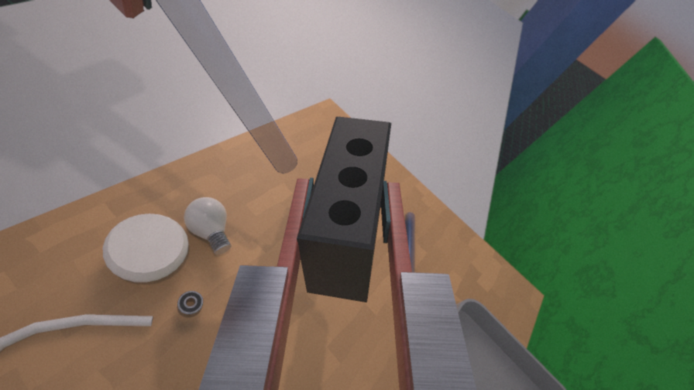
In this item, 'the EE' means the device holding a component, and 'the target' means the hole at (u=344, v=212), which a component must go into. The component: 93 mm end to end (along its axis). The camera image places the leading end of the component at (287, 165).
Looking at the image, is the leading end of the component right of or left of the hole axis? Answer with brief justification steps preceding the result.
Tip at (287, 165), hole at (344, 212)
Gap along the axis ≈ 4.4 mm
Pushed straight in, it lands at (288, 172)
Its miss has a component of 51.8 px left
Scale that way ≈ 2.44 px/mm
Offset = 51.8 / 2.44 = 21.2 mm
=> left
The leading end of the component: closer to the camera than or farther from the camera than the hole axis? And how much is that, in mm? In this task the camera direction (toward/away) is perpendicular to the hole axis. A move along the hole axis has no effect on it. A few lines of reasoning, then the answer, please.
Tip at (287, 165), hole at (344, 212)
Gap along the axis ≈ 4.4 mm
Pushed straight in, it lands at (288, 172)
Its miss has a component of 44.9 px farther from the camera
Scale that way ≈ 1.81 px/mm
Offset = 44.9 / 1.81 = 24.8 mm
=> farther, 24.8 mm
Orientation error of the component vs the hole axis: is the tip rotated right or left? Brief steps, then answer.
Tip at (287, 165)
50 mm back along its center line: (218, 60)
If it were straight, that would be at (267, 49)
The difference has a component of 50.9 px left
At about 3.26 px/mm, that's 50.9 / 3.26 = 15.6 mm
Its back end leans asin(15.6 / 50) = 18° that way, so its tip points right
=> right
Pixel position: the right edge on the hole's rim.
(360, 210)
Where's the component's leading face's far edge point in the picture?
(287, 157)
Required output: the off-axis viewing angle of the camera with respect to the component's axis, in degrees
51 deg
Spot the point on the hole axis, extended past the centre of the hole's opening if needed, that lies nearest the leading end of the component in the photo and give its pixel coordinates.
(344, 205)
